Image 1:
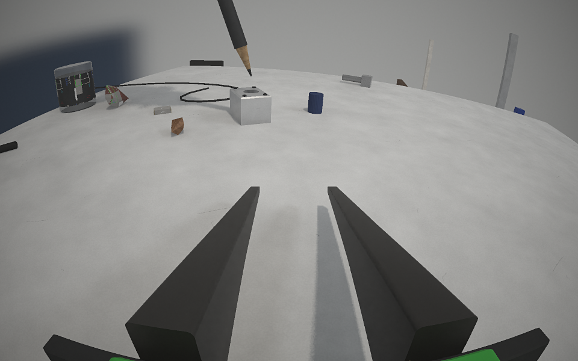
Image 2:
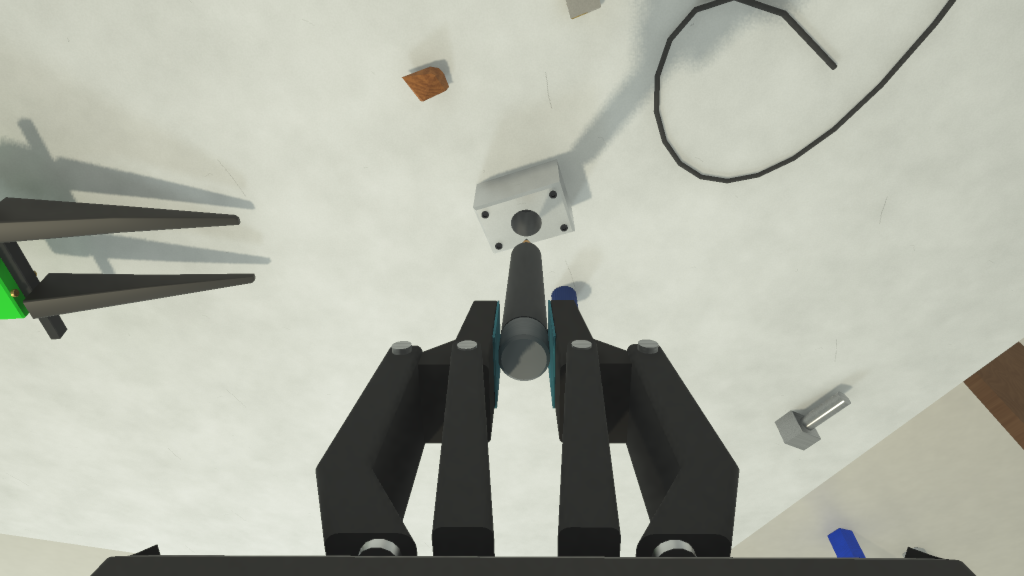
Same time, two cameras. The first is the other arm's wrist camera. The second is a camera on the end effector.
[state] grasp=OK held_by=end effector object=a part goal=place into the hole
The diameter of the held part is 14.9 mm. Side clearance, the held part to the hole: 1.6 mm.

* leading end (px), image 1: [251, 76]
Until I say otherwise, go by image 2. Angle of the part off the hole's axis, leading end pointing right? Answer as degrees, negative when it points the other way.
0
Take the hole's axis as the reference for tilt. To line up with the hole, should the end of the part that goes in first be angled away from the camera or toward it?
toward
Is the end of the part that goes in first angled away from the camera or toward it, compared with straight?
away
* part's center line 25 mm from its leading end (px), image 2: [526, 251]
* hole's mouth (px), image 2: [526, 223]
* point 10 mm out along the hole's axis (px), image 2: [526, 232]
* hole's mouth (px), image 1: [250, 91]
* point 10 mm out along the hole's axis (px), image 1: [251, 82]
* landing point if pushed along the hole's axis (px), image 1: [250, 91]
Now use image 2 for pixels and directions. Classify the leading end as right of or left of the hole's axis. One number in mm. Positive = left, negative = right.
0.0
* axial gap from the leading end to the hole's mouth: 17.6 mm
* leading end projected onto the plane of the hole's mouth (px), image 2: [526, 223]
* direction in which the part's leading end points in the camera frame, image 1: [0.28, 0.82, 0.50]
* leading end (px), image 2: [526, 240]
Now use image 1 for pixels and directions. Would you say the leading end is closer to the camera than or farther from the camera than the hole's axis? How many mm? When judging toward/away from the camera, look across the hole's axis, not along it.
0.0 mm
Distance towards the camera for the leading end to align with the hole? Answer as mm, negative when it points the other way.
0.0
